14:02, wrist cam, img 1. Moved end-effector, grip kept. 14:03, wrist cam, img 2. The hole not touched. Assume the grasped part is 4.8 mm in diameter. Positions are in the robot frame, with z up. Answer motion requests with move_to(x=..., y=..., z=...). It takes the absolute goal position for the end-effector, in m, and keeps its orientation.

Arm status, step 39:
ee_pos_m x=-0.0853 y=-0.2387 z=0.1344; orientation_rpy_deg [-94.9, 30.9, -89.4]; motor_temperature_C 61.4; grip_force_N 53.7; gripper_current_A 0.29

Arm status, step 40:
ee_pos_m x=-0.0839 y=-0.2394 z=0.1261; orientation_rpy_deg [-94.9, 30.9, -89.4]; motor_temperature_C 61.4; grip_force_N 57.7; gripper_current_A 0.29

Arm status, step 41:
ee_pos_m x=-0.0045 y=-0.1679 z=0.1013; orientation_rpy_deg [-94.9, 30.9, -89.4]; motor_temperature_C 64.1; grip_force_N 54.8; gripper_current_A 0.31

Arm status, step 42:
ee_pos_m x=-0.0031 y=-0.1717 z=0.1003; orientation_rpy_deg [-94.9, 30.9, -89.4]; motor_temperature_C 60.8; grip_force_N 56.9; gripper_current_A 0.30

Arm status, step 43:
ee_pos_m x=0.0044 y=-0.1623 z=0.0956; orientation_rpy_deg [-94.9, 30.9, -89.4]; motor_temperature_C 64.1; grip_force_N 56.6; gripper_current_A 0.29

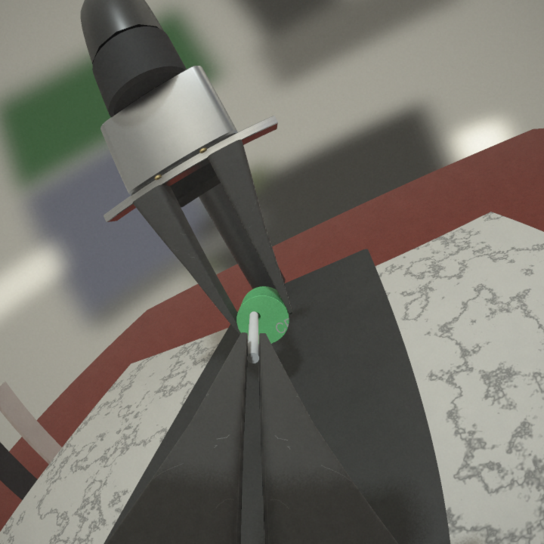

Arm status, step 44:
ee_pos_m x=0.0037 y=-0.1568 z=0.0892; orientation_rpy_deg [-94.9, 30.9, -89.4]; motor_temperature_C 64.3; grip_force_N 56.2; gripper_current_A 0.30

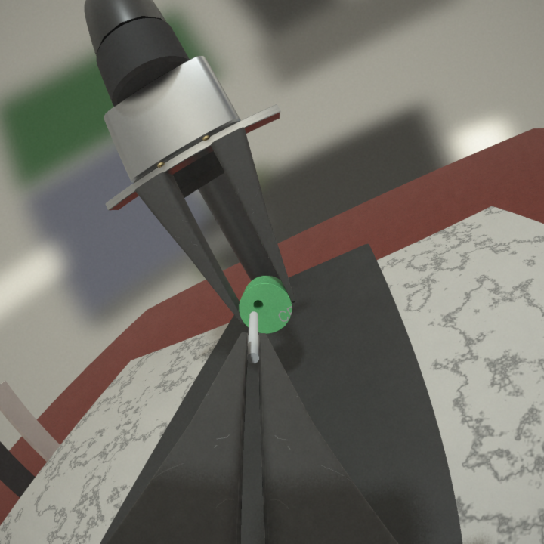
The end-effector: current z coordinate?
0.0892
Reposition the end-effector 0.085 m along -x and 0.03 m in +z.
move_to(x=-0.0813, y=-0.1568, z=0.1192)
